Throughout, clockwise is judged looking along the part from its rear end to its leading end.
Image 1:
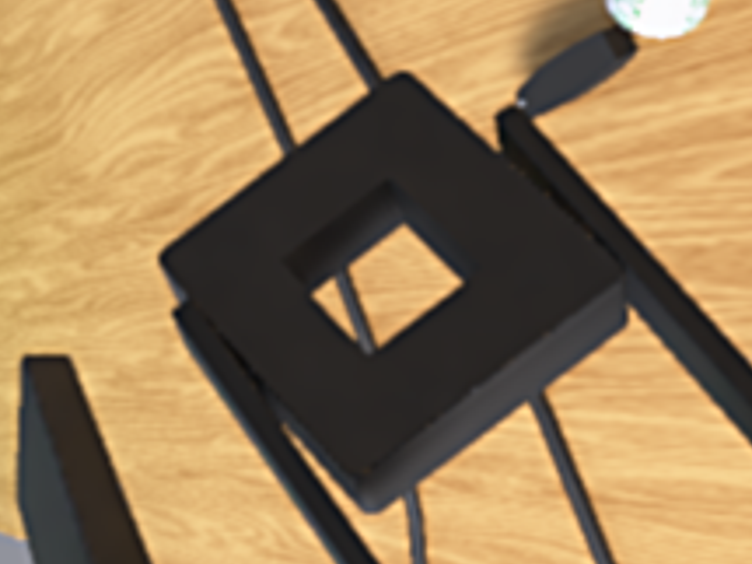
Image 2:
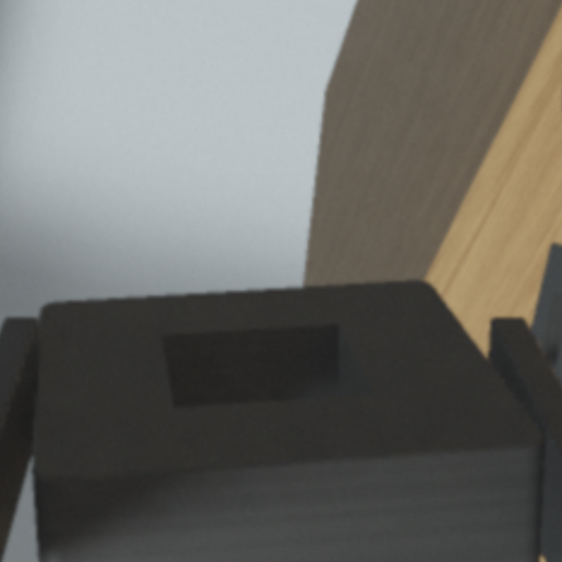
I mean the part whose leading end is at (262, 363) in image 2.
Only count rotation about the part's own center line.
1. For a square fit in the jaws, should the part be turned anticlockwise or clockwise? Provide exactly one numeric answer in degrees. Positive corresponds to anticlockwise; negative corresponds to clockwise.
+5.9
